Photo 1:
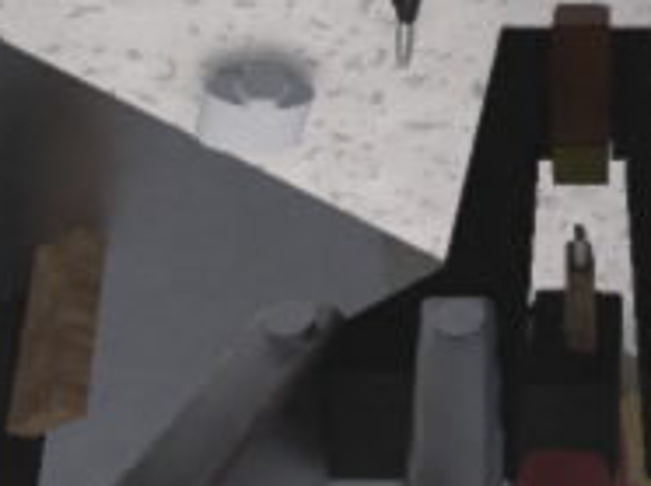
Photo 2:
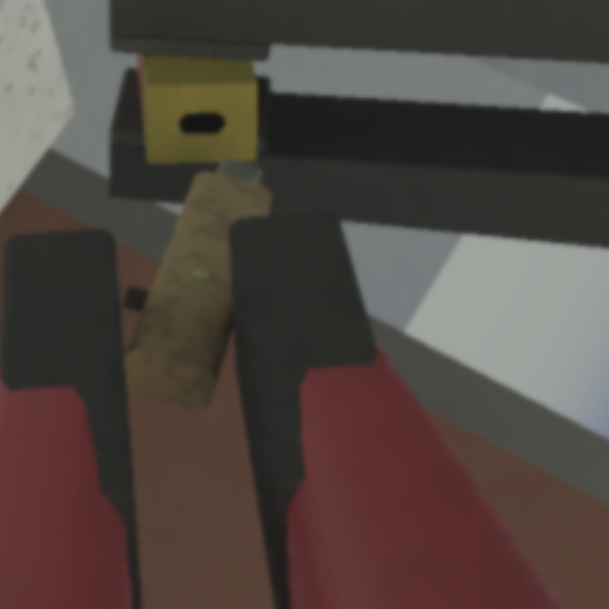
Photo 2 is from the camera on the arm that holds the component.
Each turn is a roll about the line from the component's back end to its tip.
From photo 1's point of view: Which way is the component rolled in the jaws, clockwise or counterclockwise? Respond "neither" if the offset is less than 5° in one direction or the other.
counterclockwise
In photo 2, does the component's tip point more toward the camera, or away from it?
away
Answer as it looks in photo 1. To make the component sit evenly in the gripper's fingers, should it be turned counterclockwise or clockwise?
clockwise
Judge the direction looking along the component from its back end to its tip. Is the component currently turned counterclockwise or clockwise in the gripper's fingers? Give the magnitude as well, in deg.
clockwise, 12°
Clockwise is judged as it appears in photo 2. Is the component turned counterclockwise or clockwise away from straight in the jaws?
clockwise
